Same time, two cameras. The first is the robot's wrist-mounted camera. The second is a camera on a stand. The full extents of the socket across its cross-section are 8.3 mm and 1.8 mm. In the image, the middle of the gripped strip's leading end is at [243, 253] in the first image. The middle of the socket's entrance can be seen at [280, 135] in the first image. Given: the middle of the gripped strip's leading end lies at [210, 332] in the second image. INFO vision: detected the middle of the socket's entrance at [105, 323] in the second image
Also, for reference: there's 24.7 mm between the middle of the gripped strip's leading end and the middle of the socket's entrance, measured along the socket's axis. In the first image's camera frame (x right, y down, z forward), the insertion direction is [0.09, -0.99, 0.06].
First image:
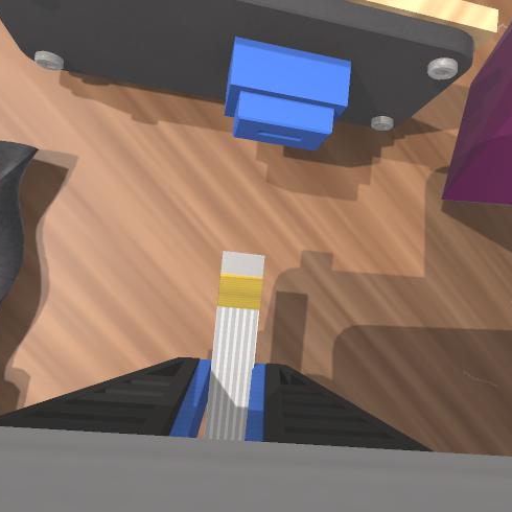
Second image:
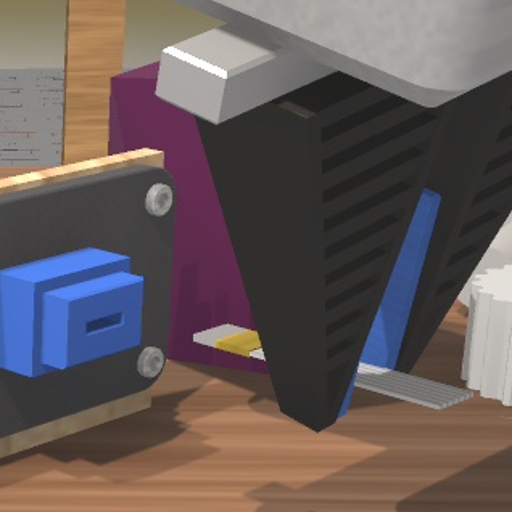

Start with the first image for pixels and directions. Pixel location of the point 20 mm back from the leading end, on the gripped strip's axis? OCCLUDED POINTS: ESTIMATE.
[232, 363]
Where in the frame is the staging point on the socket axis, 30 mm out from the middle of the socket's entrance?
[265, 286]
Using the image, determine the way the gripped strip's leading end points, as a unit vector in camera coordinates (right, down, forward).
[0.09, -0.99, 0.06]
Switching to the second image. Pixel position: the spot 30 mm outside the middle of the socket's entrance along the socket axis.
[261, 368]
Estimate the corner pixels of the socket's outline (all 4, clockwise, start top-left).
[87, 323], [123, 313], [122, 323], [87, 334]
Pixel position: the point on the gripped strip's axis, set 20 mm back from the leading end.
[326, 364]
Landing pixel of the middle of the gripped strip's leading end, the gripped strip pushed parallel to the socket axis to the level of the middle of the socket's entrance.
[82, 297]
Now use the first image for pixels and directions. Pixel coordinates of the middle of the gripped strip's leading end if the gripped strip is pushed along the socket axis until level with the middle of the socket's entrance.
[256, 121]
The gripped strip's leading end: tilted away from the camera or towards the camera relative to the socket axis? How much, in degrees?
0°
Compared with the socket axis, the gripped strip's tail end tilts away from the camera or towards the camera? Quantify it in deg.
0°
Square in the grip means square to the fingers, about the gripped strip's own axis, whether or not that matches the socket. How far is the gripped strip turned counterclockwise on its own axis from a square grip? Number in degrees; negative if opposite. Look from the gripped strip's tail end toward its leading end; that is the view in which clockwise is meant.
-9
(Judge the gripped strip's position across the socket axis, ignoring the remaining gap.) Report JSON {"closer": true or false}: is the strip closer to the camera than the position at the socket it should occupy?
{"closer": true}
